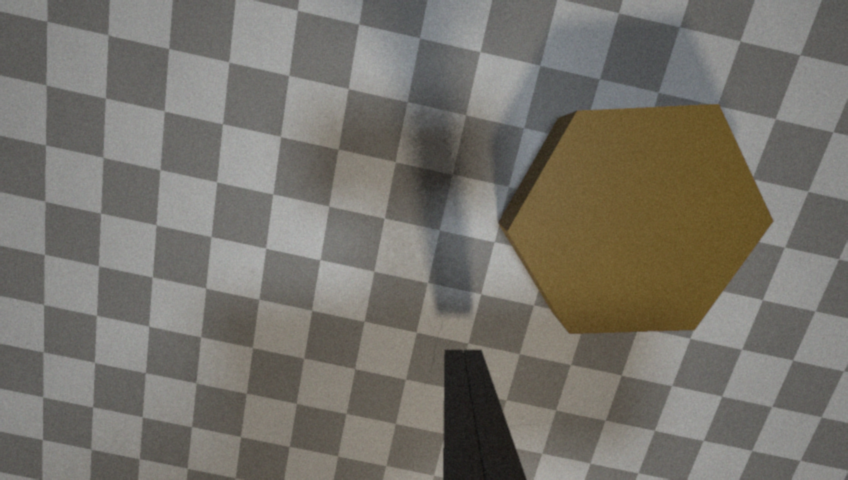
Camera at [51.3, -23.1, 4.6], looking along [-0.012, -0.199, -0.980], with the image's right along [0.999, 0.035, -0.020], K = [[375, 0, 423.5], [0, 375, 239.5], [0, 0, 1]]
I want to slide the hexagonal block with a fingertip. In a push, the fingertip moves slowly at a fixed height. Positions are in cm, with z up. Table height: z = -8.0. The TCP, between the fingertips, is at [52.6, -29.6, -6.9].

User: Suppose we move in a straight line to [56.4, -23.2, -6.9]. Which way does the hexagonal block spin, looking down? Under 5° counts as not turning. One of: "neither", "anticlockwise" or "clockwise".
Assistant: clockwise
